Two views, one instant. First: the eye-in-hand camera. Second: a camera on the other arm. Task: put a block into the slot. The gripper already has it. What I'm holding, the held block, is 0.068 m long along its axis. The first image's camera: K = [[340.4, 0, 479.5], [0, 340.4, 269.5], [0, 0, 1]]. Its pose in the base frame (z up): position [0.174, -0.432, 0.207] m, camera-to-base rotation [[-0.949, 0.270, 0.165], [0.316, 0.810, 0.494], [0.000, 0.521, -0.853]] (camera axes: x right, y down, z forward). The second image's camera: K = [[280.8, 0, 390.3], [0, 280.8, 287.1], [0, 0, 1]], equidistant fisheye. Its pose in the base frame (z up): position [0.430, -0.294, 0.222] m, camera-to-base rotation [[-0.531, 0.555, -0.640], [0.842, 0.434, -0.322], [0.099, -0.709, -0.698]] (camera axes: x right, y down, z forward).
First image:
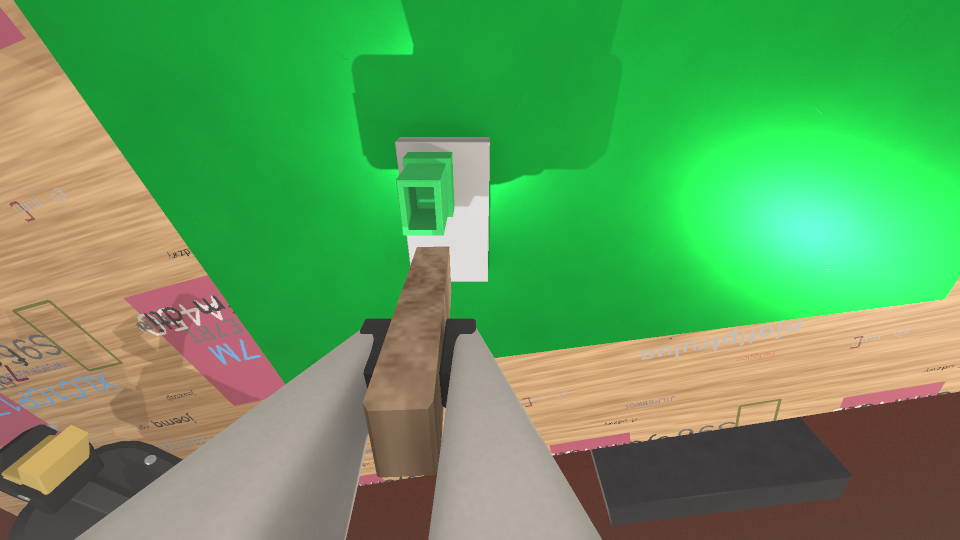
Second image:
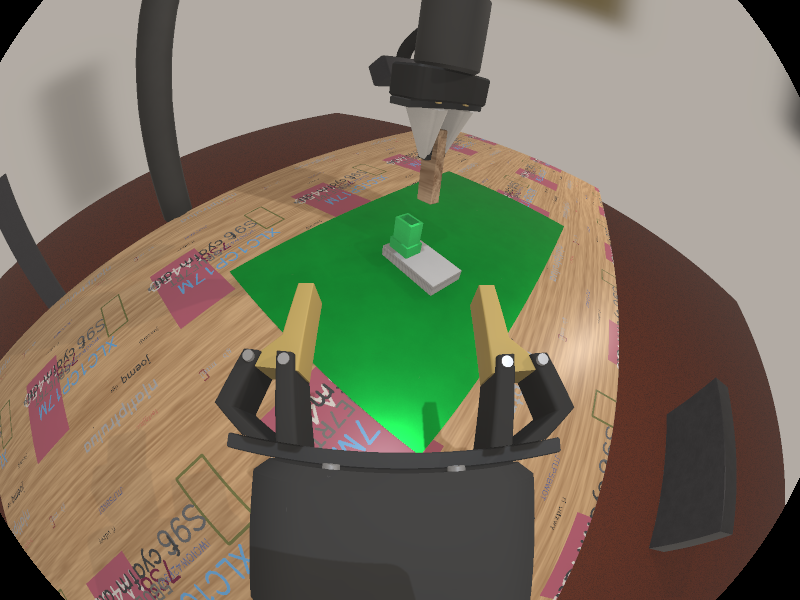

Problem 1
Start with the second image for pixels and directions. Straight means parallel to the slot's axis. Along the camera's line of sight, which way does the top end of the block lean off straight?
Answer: Away from the camera
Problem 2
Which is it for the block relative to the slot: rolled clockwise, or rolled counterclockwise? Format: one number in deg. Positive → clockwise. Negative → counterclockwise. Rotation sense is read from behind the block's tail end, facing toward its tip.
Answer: 0
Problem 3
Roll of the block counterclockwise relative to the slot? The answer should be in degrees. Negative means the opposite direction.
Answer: 0
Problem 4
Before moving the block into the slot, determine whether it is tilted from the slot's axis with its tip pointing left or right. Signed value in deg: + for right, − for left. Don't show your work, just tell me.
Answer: 3
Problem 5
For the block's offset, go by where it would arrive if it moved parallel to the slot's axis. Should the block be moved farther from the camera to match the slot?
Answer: Yes
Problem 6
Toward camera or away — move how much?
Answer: 2.3 mm away from the camera.
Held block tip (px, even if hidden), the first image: (434, 269)
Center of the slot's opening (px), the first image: (420, 209)
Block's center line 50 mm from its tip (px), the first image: (416, 368)
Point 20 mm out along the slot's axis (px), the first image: (411, 231)
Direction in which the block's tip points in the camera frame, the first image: [-0.05, -0.42, 0.91]
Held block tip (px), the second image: (427, 201)
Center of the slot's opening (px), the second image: (409, 219)
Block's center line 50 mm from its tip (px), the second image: (433, 148)
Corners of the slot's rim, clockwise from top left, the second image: (399, 217), (407, 214), (419, 222), (411, 225)
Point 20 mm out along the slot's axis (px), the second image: (412, 201)
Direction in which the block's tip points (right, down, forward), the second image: [-0.06, 0.79, 0.61]
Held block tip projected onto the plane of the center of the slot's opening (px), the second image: (423, 223)
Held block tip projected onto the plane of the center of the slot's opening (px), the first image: (441, 237)
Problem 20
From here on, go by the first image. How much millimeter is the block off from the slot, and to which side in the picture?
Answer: 11.0 mm to the right
